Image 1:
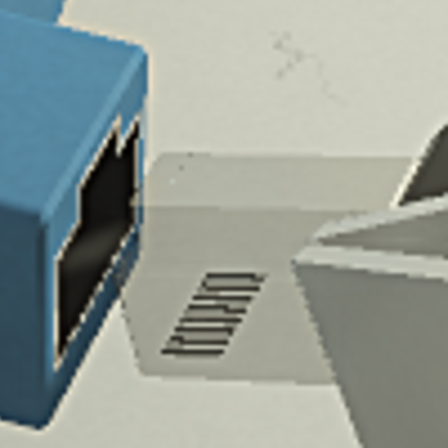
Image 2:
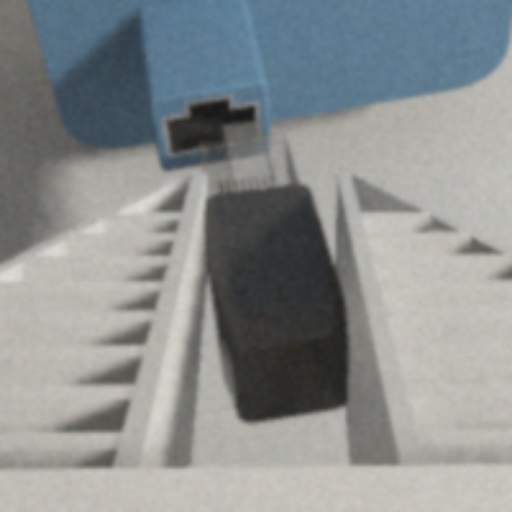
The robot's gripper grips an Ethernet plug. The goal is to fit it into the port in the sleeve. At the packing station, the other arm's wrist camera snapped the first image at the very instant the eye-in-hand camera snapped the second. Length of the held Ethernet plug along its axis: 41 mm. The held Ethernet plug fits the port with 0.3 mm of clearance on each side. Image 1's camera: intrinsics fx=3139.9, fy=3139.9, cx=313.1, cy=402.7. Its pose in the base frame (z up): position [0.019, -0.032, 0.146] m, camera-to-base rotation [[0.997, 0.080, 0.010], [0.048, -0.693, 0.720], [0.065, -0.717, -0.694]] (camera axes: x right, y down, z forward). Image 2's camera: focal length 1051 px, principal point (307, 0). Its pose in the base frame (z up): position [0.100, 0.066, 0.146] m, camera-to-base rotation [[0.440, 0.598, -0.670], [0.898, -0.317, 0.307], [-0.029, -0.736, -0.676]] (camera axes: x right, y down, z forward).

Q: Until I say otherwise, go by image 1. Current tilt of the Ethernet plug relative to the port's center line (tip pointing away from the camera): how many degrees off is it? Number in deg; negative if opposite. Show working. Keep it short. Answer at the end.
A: If it were straight, the Ethernet plug would be seen about 77° from end-on
It's seen about 66° from end-on
Its tail end leans 77 - 66 = 11° closer to the camera, so its tip points farther from the camera
So: 11
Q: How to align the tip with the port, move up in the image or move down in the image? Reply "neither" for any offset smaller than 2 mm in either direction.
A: neither
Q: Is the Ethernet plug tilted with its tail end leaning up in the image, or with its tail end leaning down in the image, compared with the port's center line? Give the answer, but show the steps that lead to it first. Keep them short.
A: Tip at (162, 263)
10 mm back along its center line: (335, 269)
If it were straight, that would be at (339, 308)
The difference has a component of 37.0 px up in the image
At about 18.81 px/mm, that's 37.0 / 18.81 = 2.0 mm
Its tail end leans asin(2.0 / 10) = 12° that way, so its tip points down in the image
So: up
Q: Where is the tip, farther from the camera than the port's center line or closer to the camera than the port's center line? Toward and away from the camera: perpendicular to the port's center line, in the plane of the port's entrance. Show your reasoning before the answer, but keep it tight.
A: Image 1: tip at (162, 263), port at (97, 239)
Image 2: tip at (243, 156), port at (212, 129)
Let g be the gap along the axis, d the offset away from image 1's camera, and s the offset downward in image 1
s ≈ 0.4 mm
In image 1 it looks 3.7 mm out along the axis: 0.97 g + 0.25 d = 3.7
In image 2 it looks 3.5 mm across the axis (right is positive): 0.71 d - 0.7 s = 3.5
Solving: g = 2.4 mm, d = 5.3 mm
So: farther
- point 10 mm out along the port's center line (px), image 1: (278, 285)
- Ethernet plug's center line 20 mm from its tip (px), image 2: (264, 250)
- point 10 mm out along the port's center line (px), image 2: (223, 187)
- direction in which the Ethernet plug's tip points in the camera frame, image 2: [-0.18, -0.43, 0.89]
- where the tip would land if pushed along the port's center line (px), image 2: (240, 142)
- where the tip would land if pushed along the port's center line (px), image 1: (118, 251)
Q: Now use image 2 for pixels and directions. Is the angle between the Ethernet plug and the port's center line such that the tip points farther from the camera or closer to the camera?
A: farther
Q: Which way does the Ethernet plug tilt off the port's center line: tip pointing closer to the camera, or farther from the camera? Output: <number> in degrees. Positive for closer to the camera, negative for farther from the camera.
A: -16
